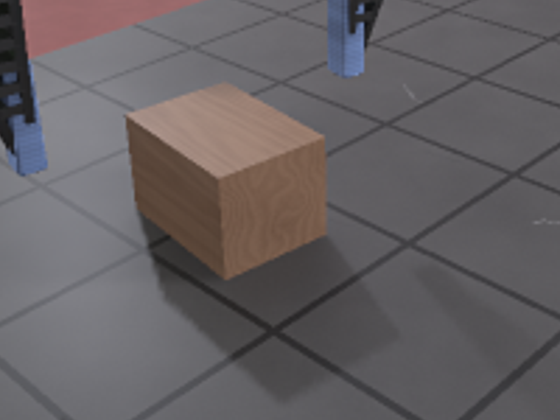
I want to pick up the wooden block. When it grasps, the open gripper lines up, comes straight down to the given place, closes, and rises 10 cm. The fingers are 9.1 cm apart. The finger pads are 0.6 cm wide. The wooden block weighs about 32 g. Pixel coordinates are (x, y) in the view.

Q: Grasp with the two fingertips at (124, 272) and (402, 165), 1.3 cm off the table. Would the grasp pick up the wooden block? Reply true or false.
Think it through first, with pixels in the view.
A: Way in: clear.
The fingers overlap it by 1.9 cm from their tips.
Width at the pads: 3.5 cm
Once gripped, the pads press on it head-on.
Weight: about 32 g
Center of mass: (225, 174), 2.4 cm horizontally from the middle of where it's gripped
The pads can hold that.
Answer: true
